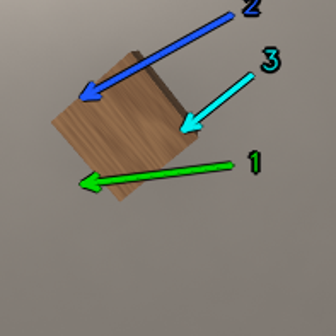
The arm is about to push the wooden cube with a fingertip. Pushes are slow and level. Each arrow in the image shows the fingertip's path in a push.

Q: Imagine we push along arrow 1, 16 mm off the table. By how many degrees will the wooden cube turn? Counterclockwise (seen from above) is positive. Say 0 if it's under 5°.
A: -27
